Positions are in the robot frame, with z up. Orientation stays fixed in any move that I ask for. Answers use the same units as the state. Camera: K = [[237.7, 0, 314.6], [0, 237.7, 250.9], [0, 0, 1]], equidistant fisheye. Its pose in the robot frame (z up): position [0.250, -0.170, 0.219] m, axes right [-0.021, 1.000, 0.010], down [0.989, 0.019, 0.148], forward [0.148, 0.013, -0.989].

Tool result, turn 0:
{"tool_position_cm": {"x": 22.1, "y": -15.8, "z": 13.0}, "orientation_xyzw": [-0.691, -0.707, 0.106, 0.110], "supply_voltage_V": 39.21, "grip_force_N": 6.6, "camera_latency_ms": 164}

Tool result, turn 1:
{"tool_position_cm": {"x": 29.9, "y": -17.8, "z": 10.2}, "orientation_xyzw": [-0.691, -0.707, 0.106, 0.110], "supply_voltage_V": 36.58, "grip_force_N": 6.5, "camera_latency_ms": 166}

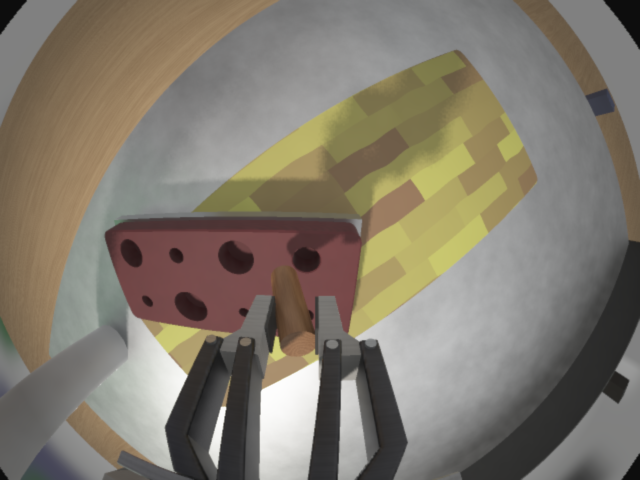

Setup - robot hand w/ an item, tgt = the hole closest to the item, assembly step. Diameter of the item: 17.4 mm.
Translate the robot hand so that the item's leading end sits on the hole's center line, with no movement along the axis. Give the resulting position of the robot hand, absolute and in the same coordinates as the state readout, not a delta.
{"x": 29.9, "y": -16.4, "z": 10.2}
